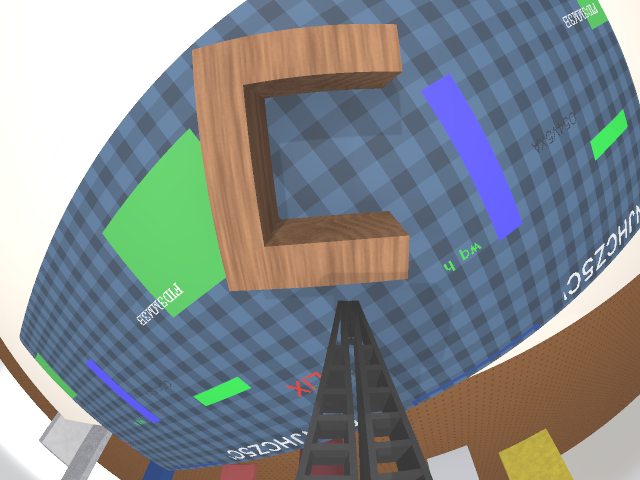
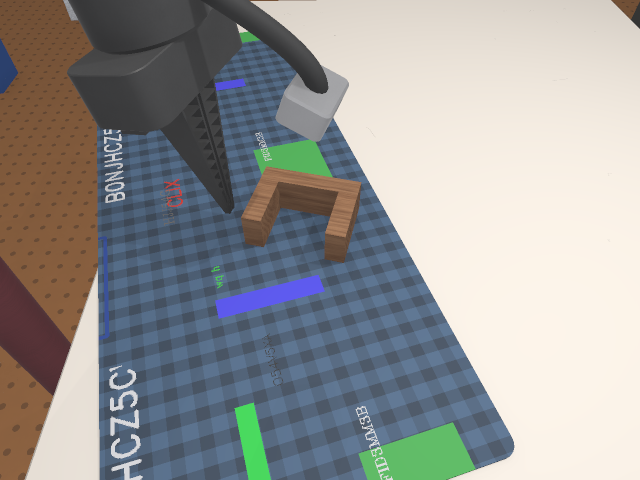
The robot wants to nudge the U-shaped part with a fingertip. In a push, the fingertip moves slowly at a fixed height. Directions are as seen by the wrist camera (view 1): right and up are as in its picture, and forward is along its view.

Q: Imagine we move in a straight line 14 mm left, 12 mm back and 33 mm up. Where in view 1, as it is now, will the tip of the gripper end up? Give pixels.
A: (312, 223)

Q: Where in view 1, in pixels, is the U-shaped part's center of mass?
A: (287, 160)

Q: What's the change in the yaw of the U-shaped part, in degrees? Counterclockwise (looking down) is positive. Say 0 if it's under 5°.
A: 0
